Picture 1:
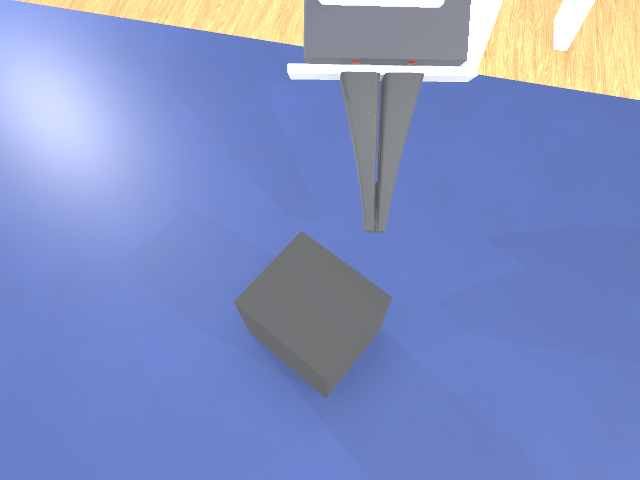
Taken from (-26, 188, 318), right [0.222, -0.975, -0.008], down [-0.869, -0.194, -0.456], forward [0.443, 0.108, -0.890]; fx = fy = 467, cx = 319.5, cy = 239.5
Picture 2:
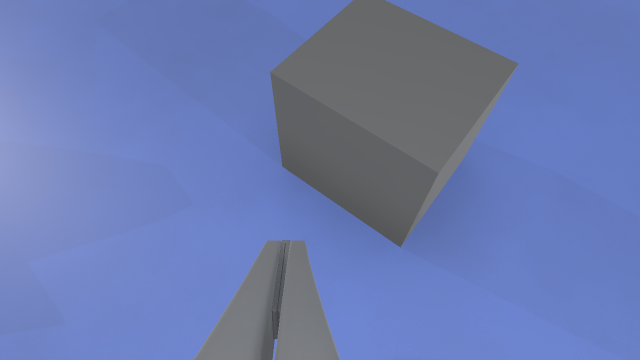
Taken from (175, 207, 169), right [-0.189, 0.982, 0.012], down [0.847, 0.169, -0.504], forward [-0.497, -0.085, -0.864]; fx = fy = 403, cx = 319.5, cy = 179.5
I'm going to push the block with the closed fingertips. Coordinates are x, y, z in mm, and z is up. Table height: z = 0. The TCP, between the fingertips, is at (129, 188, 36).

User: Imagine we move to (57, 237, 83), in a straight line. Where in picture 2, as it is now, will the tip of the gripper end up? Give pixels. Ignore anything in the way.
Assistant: (477, 23)

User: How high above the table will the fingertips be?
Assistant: 83 mm

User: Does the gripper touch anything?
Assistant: Yes

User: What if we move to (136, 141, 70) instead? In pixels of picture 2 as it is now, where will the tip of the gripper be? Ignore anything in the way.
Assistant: (108, 203)

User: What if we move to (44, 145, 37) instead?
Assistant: (238, 62)
